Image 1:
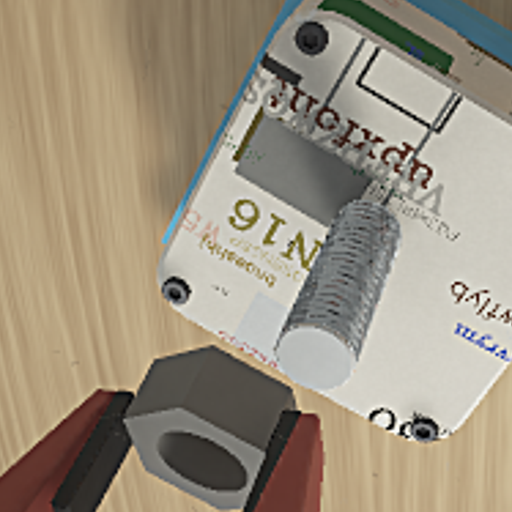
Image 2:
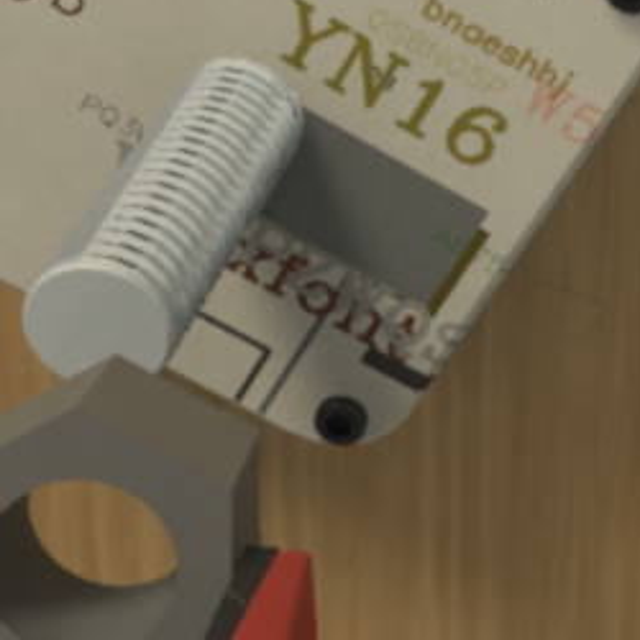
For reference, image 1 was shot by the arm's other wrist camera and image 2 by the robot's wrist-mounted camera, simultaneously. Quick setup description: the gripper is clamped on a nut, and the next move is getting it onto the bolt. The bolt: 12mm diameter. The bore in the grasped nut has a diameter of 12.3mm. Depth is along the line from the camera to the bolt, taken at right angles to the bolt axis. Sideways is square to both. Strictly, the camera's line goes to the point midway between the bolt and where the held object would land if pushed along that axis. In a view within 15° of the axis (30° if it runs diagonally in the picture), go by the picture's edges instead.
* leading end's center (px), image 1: (231, 399)
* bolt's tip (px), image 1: (314, 359)
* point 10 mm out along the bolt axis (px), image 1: (296, 403)
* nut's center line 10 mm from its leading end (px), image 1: (202, 461)
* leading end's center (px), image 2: (119, 503)
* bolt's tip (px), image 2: (96, 330)
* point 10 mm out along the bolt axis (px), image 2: (45, 407)
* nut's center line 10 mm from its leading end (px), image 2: (80, 568)
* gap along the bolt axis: 15 mm
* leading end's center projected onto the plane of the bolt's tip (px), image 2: (191, 377)
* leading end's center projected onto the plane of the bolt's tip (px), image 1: (264, 332)

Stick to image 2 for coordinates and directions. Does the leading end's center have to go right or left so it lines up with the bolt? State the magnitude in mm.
left, 8 mm

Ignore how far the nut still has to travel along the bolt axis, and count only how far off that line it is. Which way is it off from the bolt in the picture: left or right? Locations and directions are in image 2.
Right

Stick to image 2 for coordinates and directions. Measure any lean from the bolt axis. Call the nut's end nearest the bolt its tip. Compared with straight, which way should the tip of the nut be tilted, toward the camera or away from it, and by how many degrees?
Toward the camera, 15.5°

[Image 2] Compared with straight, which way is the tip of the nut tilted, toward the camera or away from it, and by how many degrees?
Away from the camera, 15.5°

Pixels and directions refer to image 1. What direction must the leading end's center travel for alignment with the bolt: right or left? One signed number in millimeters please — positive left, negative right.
-8

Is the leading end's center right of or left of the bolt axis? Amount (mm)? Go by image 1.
left, 8 mm
